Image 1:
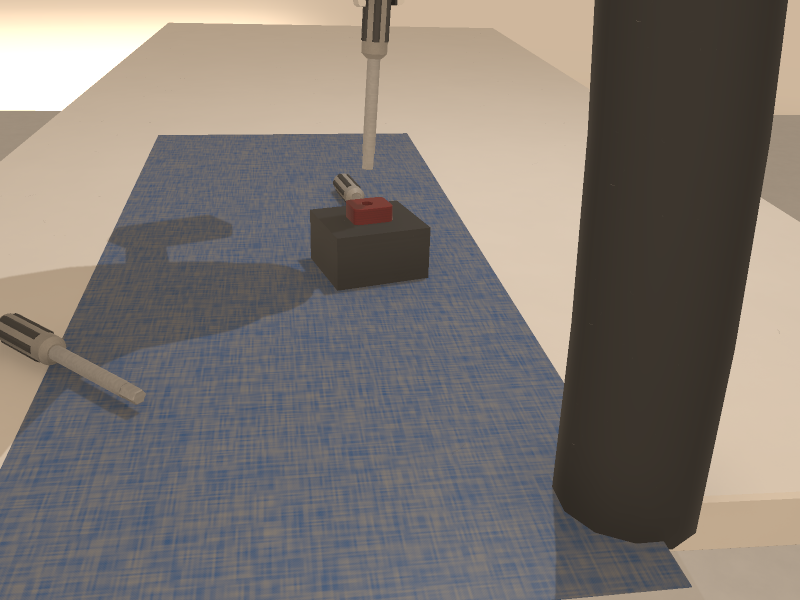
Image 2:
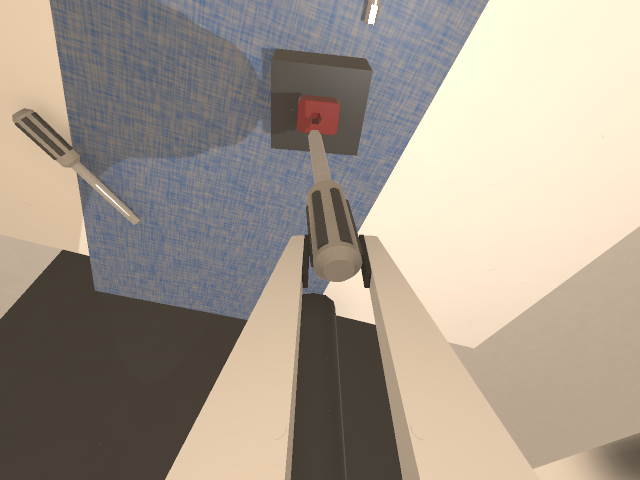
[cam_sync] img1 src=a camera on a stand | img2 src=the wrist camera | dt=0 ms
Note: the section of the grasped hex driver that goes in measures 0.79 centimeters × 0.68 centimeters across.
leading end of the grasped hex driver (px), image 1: [367, 168]
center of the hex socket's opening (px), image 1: [366, 203]
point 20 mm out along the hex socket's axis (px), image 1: [367, 173]
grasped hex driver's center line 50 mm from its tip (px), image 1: [372, 88]
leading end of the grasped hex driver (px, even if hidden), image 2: [314, 135]
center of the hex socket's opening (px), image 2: [315, 118]
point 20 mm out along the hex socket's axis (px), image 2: [315, 130]
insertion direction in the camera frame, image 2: [-0.01, -0.65, 0.76]
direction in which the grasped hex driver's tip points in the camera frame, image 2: [-0.08, -0.62, 0.78]
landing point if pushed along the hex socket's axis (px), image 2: [314, 120]
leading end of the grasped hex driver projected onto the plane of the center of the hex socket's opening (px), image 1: [367, 204]
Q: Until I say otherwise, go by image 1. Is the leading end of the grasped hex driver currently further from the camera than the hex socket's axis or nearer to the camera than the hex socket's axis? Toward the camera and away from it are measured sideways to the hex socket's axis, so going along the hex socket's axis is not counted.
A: nearer
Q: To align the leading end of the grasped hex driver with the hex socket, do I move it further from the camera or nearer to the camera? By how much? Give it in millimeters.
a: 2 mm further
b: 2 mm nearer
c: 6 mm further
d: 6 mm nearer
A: a
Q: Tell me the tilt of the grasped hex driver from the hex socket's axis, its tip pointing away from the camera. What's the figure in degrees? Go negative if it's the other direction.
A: -4
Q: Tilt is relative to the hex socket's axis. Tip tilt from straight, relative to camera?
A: 4° toward the camera.
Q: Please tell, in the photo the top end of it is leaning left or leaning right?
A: right
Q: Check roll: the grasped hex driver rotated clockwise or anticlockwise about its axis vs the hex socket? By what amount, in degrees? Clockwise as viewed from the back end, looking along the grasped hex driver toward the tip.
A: anticlockwise, 6°
